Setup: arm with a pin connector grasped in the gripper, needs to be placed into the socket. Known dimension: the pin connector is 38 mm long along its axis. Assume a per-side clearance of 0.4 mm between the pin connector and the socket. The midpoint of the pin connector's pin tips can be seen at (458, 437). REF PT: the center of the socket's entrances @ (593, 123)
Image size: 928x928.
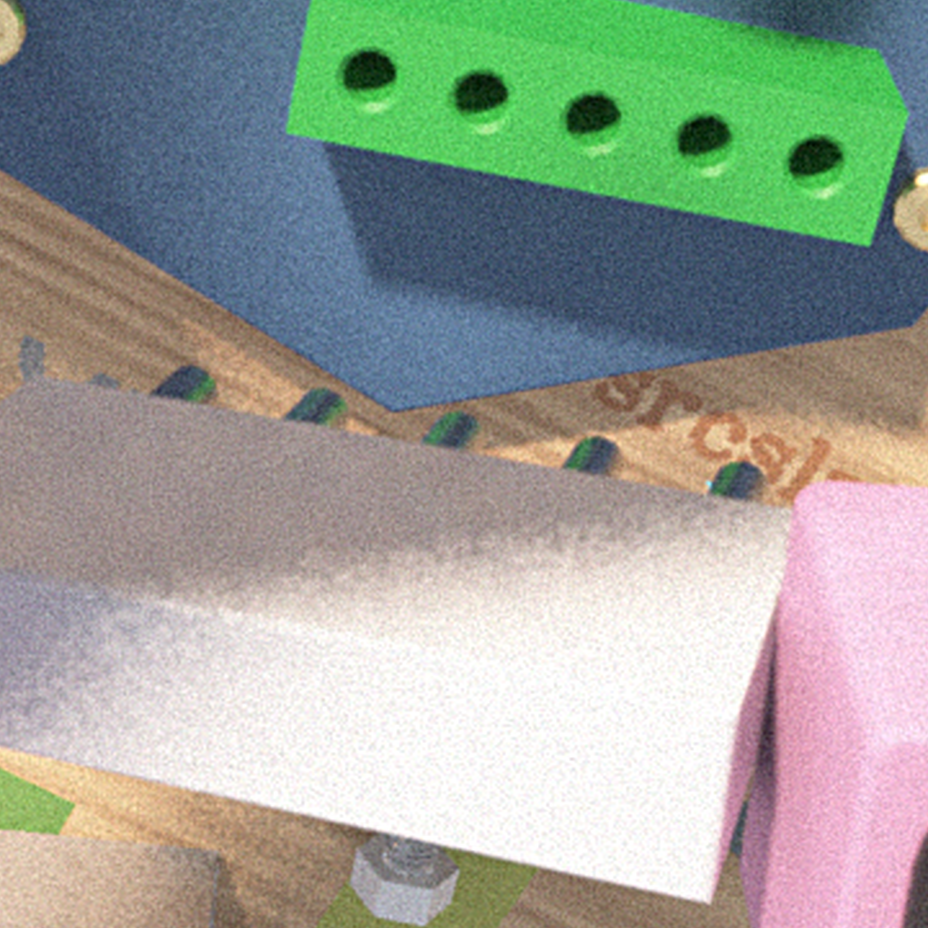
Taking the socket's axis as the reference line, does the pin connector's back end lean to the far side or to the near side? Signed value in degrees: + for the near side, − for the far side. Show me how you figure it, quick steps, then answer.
Leading end at (458, 437)
30 mm back along its center line: (306, 642)
If it were straight, that would be at (458, 719)
The difference has a component of 73.3 px to the near side
At about 18.7 px/mm, that's 73.3 / 18.7 = 3.9 mm
Its back end leans asin(3.9 / 30) = 7° that way, so its leading end points to the far side
Answer: +7
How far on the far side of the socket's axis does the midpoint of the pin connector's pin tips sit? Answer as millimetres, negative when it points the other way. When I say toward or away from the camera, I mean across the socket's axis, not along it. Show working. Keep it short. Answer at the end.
Leading end at (458, 437), socket at (593, 123)
Gap along the axis ≈ 42.1 mm
Pushed straight in, it lands at (458, 179)
Its miss has a component of 46.0 px to the far side
Scale that way ≈ 13.36 px/mm
Offset = 46.0 / 13.36 = 3.4 mm
Answer: +3.4
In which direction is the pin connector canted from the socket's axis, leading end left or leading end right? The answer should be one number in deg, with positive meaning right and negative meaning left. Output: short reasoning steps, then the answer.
Leading end at (458, 437)
30 mm back along its center line: (306, 642)
If it were straight, that would be at (458, 719)
The difference has a component of 145.5 px left
At about 21.53 px/mm, that's 145.5 / 21.53 = 6.8 mm
Its back end leans asin(6.8 / 30) = 13° that way, so its leading end points right
Answer: +13
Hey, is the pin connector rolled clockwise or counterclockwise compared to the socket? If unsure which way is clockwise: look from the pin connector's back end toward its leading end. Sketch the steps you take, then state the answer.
Across its leading end, its midline runs from (167, 386) to (768, 492)
Matched to the socket, that would run from (172, 351) to (760, 529)
So it's rolled about 7° counterclockwise
Answer: counterclockwise
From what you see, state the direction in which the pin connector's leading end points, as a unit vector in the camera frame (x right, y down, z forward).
[0.31, -0.28, 0.91]
